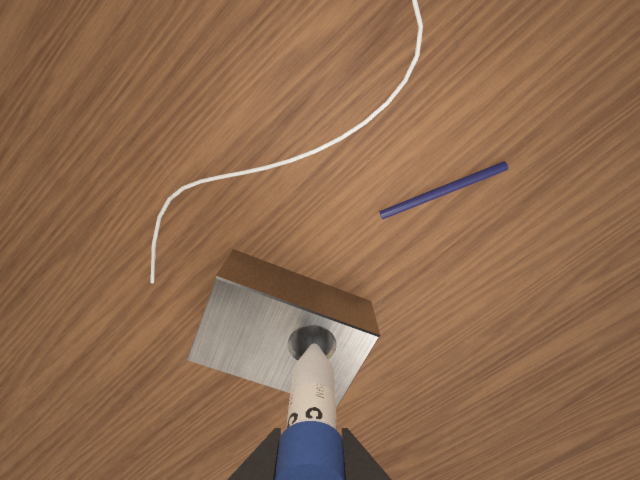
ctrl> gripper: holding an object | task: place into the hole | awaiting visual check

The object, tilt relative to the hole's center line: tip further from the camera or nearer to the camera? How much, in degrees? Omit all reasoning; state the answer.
0 deg
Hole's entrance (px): (312, 345)
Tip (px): (314, 347)
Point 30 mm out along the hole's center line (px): (310, 392)
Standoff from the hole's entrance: 2.2 mm
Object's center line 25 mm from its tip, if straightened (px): (313, 386)
